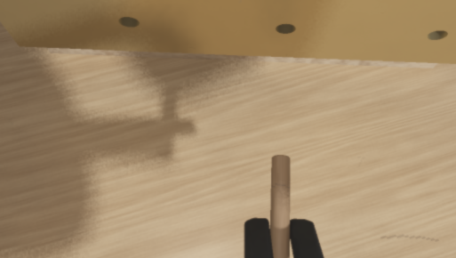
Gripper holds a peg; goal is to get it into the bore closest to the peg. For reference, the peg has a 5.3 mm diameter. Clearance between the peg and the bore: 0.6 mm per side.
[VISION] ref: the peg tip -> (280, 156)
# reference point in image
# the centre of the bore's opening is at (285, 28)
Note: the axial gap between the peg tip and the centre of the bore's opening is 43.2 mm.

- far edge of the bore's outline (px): (285, 33)
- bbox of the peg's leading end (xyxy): [271, 154, 290, 159]
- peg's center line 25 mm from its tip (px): (279, 251)
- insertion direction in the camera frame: [0.01, -0.91, 0.42]
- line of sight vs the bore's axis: 60.4°
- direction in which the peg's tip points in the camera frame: [0.04, -0.91, 0.42]
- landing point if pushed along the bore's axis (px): (278, 23)
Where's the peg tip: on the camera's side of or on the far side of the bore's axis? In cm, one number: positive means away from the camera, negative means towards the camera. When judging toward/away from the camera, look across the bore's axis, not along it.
-0.35
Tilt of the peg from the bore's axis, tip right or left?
right
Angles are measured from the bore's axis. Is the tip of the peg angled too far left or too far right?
Too far right
